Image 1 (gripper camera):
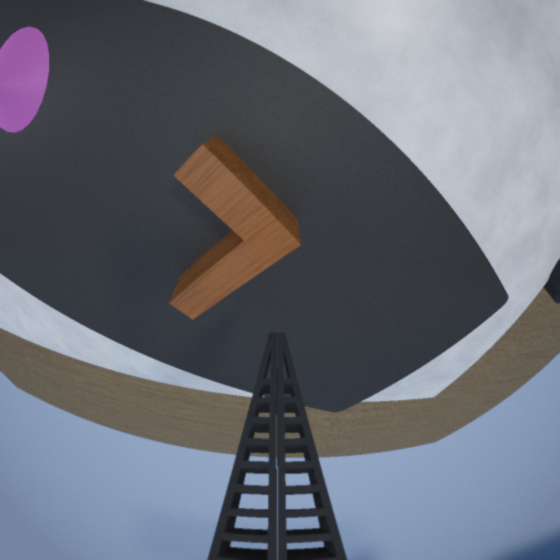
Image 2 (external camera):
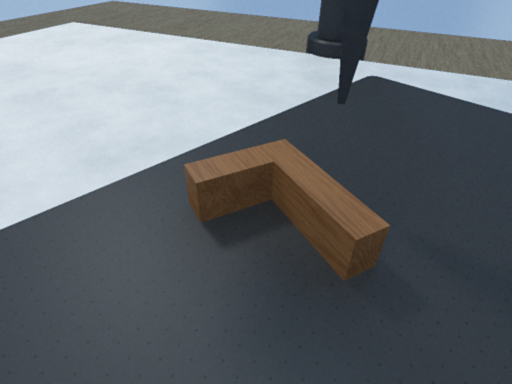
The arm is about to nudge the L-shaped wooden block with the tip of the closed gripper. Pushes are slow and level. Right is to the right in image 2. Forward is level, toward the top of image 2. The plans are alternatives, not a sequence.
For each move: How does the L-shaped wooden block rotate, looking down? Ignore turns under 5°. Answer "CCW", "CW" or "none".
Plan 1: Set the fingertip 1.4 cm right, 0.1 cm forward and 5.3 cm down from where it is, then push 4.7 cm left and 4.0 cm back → CW
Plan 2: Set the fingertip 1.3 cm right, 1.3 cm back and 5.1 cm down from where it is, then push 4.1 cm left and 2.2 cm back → CW
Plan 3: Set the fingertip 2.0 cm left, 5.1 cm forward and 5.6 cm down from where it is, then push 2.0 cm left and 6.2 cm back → CCW
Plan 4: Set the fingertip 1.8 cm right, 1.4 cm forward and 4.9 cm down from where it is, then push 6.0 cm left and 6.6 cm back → CW
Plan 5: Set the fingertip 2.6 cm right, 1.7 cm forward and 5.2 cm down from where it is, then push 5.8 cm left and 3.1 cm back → CCW
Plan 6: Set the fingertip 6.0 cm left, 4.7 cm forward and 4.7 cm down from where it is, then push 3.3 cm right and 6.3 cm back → CW
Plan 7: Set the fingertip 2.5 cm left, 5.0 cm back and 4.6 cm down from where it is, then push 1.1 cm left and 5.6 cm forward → none
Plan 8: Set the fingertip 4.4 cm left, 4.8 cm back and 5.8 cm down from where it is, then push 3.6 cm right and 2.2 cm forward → CCW
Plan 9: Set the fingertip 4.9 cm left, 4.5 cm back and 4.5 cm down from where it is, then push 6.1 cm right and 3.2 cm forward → CCW
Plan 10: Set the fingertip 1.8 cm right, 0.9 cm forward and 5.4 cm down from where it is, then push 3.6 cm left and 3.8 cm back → CW
